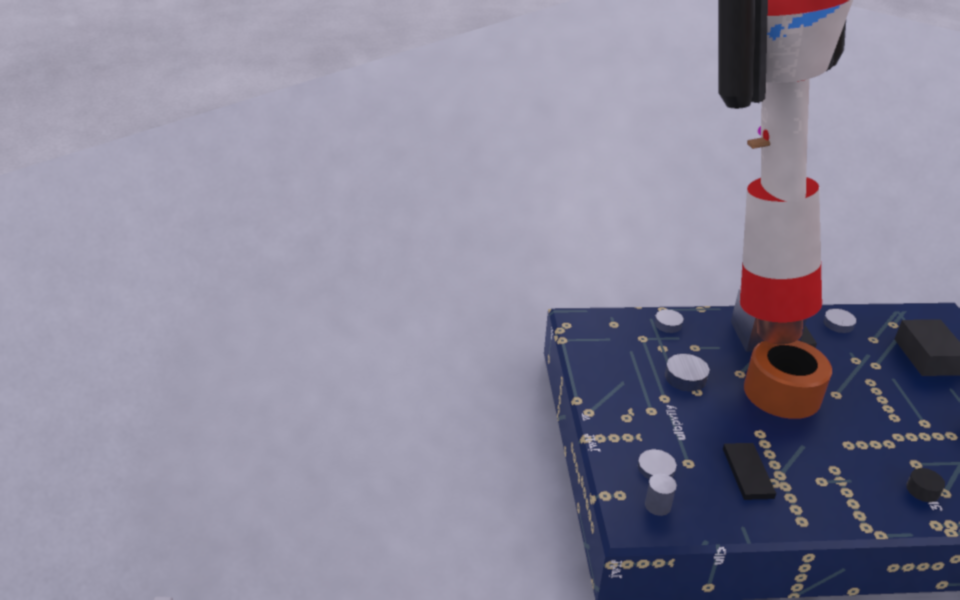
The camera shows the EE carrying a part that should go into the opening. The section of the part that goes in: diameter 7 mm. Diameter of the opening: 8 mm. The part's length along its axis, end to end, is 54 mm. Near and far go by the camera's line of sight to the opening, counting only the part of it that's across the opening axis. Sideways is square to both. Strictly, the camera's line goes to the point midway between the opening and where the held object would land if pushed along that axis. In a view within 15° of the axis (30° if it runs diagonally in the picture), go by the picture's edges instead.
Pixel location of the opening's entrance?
(792, 360)
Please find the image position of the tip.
(779, 333)
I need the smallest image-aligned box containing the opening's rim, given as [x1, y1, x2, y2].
[767, 344, 818, 376]
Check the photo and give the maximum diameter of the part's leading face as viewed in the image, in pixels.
45
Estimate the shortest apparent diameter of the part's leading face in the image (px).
23
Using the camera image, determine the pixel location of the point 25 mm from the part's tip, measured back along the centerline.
(782, 194)
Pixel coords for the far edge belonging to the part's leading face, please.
(783, 322)
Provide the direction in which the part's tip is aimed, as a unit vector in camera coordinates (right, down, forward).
[0.15, 0.86, 0.49]
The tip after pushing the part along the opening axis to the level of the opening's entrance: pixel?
(776, 344)
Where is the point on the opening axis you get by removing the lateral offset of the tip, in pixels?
(796, 348)
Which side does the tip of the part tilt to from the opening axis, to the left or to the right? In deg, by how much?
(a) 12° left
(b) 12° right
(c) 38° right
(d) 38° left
b
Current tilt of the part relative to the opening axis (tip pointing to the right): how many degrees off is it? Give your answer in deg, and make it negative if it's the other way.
12
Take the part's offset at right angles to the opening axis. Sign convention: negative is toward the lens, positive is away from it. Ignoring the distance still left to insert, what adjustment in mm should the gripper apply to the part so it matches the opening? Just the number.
-3.0
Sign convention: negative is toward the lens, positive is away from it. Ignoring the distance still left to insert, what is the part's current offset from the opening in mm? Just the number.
3.0
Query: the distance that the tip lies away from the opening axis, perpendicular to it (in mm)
4.2
